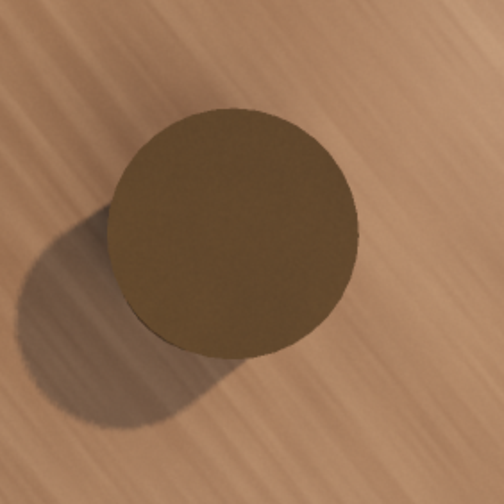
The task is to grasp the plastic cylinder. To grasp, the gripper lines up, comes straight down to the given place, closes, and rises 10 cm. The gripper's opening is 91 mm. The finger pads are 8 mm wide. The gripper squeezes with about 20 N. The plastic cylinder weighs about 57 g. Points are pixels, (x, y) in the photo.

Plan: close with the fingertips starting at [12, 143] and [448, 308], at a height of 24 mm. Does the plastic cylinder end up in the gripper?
Yes.
